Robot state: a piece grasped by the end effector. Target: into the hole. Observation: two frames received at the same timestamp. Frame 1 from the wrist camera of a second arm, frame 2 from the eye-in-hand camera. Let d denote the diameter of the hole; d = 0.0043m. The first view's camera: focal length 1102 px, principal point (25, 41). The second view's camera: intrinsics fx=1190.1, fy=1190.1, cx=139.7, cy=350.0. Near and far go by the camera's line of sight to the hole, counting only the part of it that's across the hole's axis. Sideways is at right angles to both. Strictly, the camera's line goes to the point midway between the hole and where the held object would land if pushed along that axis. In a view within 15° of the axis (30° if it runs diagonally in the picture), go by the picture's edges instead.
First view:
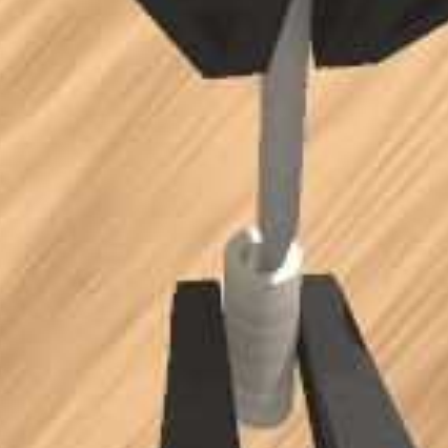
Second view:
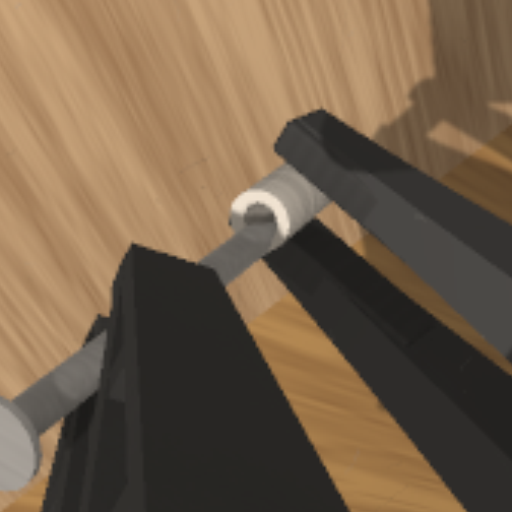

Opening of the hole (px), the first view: (262, 255)
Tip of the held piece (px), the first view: (276, 268)
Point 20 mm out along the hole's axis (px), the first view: (267, 106)
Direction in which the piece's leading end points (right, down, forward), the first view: [0.10, 0.80, 0.59]
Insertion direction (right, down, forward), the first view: [0.11, 0.80, 0.59]
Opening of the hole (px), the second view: (259, 221)
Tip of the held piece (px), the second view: (275, 224)
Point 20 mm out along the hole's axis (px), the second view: (182, 280)
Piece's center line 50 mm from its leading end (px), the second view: (42, 405)
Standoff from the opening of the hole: 0 mm
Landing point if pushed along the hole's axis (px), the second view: (276, 224)
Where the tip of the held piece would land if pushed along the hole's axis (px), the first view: (276, 269)

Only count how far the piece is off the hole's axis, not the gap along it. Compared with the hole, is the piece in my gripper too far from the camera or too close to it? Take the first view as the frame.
It's too close to the camera.

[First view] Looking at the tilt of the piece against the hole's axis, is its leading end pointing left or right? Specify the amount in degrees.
0°

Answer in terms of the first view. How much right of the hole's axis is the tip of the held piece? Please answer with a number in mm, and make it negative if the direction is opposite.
1
